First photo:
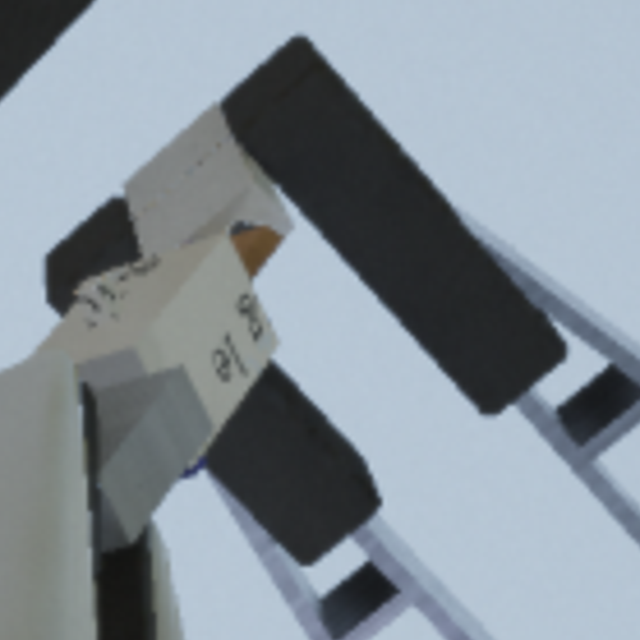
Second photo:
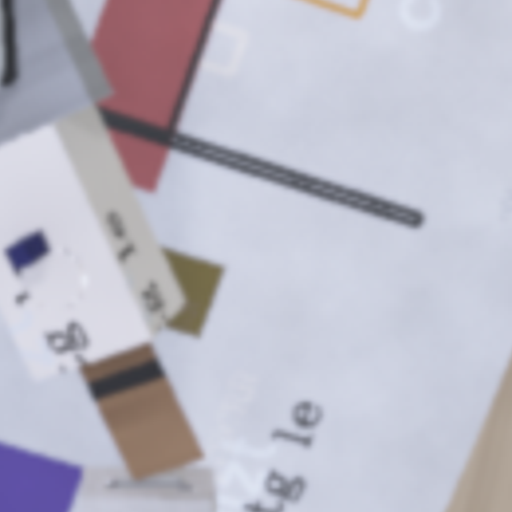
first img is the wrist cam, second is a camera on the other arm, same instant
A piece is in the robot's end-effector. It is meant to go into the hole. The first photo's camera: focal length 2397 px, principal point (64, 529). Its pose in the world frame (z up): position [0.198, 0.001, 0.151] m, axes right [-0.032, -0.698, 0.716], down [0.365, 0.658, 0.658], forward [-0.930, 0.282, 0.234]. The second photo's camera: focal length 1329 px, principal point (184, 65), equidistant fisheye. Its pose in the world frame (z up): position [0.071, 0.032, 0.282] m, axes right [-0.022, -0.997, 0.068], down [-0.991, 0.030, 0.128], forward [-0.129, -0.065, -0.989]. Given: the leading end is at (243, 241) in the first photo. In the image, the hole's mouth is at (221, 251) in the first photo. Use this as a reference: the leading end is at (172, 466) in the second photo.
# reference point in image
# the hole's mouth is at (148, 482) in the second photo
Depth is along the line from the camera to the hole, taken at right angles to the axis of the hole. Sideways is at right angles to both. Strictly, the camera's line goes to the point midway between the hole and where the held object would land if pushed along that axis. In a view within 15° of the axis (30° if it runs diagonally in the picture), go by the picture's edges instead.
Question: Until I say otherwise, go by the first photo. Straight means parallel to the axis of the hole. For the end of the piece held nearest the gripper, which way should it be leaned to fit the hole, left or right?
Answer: right
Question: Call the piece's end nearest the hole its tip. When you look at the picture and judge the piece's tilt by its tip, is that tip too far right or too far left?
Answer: The tip is too far right.
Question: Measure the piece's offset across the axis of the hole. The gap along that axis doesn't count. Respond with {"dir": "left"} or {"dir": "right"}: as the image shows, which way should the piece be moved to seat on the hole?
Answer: {"dir": "left"}
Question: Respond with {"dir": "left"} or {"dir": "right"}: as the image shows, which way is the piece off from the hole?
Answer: {"dir": "right"}
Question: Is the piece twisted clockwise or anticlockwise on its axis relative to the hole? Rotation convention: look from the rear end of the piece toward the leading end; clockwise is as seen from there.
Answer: Clockwise
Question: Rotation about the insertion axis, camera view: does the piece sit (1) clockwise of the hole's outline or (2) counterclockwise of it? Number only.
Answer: 1
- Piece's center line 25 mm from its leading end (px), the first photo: (116, 401)
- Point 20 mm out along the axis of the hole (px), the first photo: (258, 345)
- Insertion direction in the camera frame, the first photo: [-0.06, -0.42, 0.91]
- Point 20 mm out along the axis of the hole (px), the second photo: (148, 247)
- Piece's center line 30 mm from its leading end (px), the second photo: (7, 117)
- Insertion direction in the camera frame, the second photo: [-0.01, 0.97, 0.23]
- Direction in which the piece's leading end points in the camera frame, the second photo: [0.41, 0.91, 0.02]
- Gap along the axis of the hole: 1.5 mm
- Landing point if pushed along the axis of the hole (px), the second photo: (172, 483)
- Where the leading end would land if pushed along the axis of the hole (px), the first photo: (241, 235)
